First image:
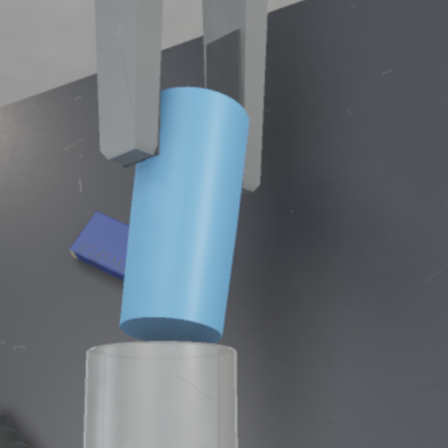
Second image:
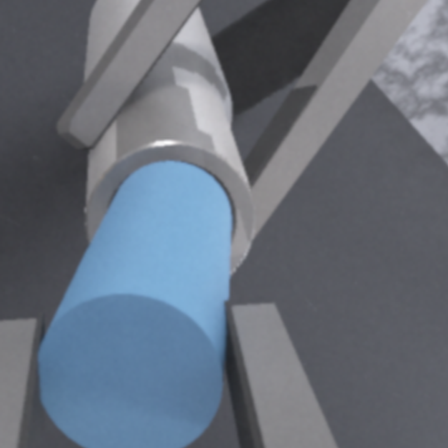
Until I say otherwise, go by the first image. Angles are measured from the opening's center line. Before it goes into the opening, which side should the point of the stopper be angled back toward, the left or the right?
It should be angled back toward the right.
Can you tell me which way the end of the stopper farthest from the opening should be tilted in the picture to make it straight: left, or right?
Left
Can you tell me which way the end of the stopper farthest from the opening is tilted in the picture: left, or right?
Right
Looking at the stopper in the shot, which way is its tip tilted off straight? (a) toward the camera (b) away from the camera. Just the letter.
a
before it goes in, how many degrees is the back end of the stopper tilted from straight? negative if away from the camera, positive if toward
-7.1°
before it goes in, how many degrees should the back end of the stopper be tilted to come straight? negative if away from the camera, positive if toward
+7.1°
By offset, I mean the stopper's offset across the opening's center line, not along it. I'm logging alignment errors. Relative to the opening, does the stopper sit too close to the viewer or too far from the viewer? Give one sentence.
It sits too close to the viewer.
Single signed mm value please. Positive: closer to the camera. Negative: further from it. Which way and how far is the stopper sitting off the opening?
1.7
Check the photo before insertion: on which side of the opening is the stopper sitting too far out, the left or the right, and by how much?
The right, 1.6 mm
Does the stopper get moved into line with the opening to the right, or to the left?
left
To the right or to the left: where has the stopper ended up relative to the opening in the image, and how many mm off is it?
To the right, 1.6 mm
